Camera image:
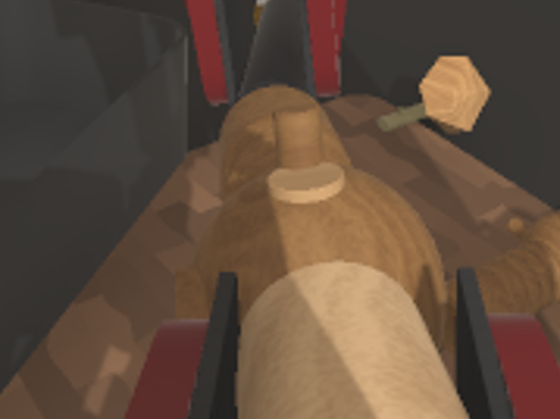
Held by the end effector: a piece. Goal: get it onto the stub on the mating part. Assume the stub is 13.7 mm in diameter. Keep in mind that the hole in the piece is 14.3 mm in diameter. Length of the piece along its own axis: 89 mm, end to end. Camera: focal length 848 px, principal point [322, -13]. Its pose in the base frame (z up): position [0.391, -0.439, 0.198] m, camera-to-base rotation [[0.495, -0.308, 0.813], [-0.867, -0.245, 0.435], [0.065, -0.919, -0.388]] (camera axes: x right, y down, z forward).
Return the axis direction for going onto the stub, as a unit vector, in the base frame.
[0.87, 0.47, -0.11]
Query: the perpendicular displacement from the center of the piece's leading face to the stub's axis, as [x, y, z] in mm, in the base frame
[-0.8, 1.3, -0.7]
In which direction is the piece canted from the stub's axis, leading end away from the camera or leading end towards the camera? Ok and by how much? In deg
9.0 degrees away
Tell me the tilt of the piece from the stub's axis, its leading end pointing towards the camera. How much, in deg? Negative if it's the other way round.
-9.0
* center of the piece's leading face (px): [276, 140]
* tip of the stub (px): [271, 113]
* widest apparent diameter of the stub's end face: 72 px
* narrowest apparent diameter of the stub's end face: 66 px
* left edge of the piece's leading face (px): [220, 134]
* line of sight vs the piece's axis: 19.2 degrees
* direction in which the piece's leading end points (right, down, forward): [-0.14, -0.15, 0.98]
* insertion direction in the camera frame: [0.01, -0.28, 0.96]
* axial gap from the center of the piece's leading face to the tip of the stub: 12 mm
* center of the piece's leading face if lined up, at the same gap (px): [267, 143]
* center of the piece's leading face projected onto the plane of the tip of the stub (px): [280, 111]
